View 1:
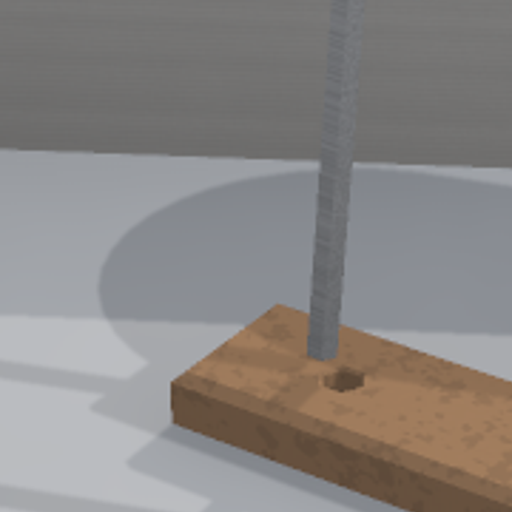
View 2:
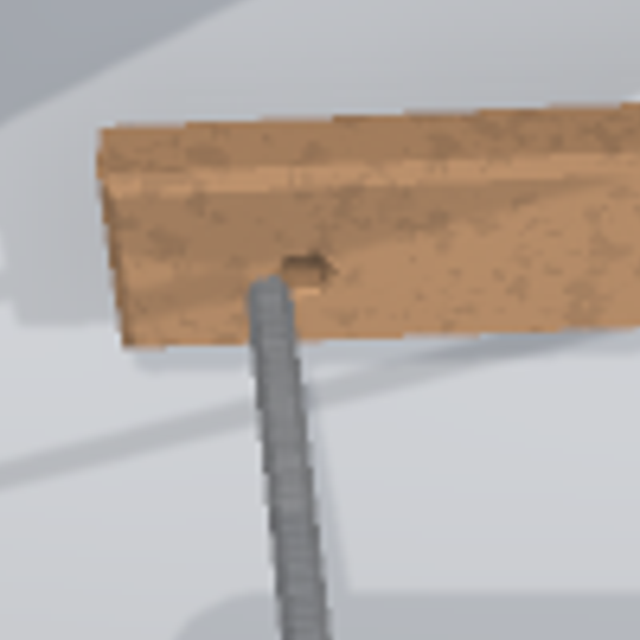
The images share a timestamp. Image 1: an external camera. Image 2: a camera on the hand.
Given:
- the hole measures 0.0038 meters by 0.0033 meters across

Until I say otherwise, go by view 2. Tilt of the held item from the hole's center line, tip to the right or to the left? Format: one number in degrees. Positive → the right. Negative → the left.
-4
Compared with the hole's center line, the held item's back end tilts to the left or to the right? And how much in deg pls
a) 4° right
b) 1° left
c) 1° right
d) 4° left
a
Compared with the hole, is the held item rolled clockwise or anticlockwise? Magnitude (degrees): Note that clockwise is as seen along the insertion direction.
0°
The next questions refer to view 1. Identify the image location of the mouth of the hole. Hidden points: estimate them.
(341, 379)
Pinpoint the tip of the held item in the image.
(322, 353)
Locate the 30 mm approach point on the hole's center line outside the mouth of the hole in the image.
(345, 57)
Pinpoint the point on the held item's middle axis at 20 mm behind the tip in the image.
(337, 148)
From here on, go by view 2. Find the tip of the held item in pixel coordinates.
(268, 288)
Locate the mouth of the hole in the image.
(304, 275)
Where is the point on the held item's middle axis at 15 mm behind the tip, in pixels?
(287, 468)
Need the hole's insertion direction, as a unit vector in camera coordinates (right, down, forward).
[-0.01, -0.87, 0.48]
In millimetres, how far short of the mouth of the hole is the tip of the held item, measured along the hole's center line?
2 mm
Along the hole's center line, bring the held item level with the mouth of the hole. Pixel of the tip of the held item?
(268, 271)
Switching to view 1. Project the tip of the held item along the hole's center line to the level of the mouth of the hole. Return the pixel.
(322, 368)
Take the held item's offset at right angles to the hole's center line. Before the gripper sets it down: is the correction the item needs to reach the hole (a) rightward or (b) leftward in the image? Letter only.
a
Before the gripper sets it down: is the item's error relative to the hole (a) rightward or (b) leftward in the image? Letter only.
b
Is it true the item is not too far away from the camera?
No
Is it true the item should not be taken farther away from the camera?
Yes
